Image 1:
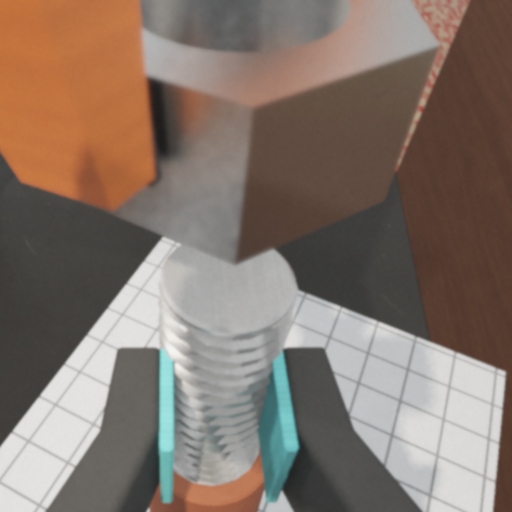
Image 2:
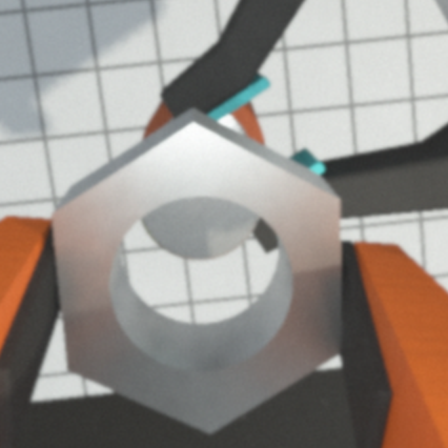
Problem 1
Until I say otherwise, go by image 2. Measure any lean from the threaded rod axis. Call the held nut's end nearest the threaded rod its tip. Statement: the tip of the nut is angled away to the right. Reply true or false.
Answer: false
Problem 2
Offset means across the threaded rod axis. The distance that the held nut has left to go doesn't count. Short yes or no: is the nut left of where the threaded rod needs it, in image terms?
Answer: No
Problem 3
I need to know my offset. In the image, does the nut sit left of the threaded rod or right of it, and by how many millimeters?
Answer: Right of it, 0.6 mm
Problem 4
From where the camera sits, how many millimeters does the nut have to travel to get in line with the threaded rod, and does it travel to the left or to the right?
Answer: 0.6 mm, to the left
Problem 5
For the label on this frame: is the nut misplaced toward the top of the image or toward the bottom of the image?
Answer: Bottom
